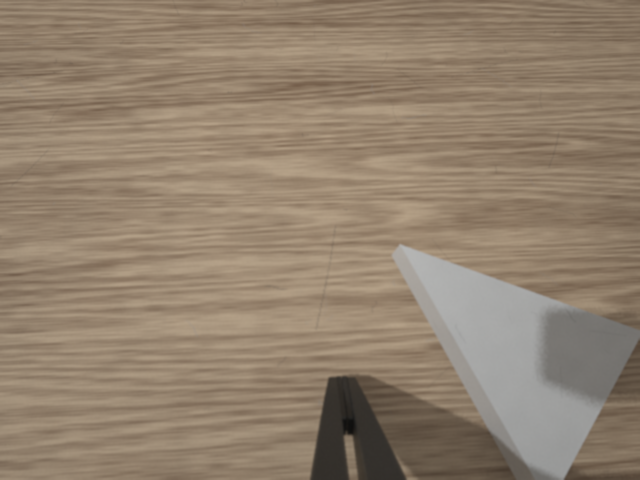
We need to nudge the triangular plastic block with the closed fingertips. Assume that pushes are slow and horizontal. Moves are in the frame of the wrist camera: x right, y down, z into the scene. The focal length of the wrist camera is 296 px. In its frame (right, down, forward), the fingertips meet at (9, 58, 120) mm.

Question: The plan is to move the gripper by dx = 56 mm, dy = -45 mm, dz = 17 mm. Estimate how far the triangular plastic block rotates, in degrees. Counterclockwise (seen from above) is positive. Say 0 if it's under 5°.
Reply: -33

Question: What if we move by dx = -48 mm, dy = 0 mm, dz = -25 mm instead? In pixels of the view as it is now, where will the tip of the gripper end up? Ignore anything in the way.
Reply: (199, 420)
